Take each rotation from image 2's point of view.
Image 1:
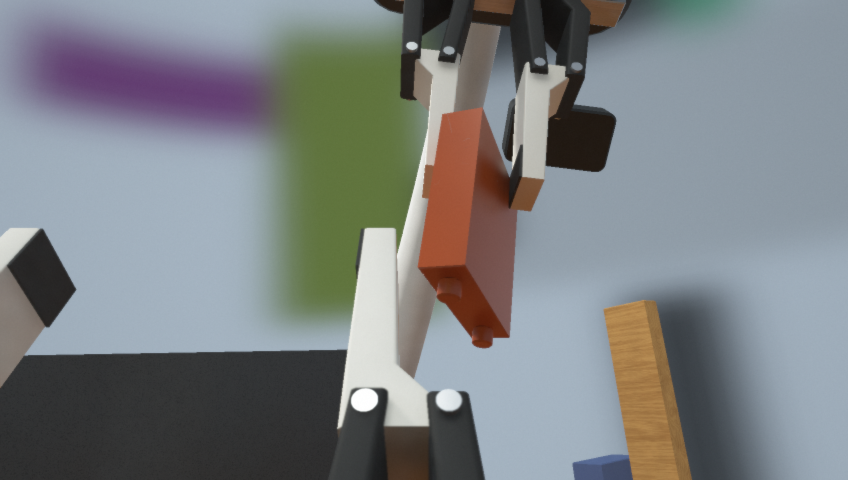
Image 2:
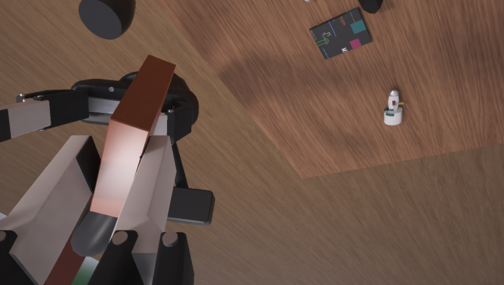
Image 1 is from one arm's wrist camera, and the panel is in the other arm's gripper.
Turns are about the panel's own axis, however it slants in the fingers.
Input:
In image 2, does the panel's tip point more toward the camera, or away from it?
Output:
away

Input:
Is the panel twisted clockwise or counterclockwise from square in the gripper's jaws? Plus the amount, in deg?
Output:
24.2° clockwise
